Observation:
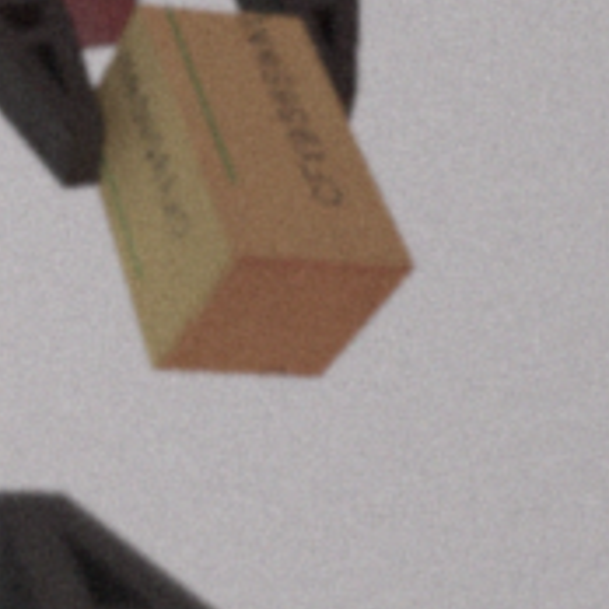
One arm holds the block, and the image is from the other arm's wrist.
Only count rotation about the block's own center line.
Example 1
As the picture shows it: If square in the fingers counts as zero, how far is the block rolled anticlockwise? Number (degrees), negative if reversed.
-18
